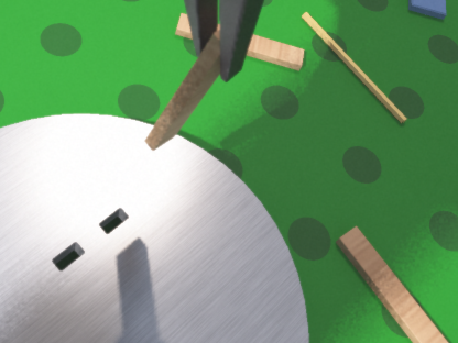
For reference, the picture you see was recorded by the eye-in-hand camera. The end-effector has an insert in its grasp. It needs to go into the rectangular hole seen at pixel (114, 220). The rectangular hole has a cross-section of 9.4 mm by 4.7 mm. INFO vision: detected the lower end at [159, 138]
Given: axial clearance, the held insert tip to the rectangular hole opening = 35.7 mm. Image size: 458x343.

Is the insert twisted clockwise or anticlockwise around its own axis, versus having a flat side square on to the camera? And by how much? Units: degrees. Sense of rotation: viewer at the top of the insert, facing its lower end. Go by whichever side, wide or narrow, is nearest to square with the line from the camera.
19 deg clockwise
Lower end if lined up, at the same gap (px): [128, 169]
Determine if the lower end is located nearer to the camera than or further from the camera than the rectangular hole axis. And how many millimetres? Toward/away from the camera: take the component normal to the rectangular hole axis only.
12 mm further
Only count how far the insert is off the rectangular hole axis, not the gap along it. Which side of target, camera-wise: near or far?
Far.
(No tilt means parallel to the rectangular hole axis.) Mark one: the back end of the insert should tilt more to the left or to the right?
left
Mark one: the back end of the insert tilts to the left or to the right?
right
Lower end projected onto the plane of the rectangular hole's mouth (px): [141, 191]
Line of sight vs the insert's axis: 33 deg
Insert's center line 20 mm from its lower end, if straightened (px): [172, 101]
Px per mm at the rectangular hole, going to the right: 3.2
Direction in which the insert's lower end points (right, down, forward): [-0.37, 0.54, 0.76]
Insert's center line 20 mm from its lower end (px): [183, 103]
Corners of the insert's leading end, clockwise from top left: [143, 140], [166, 125], [175, 137], [152, 152]
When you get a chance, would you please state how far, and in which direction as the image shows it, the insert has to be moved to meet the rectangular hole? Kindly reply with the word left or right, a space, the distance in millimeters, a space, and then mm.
left 5 mm
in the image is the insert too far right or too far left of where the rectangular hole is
too far right
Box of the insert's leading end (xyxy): [143, 125, 175, 152]
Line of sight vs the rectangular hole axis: 23 deg
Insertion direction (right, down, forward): [-0.23, 0.57, 0.79]
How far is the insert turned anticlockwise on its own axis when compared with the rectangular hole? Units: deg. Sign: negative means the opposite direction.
-1
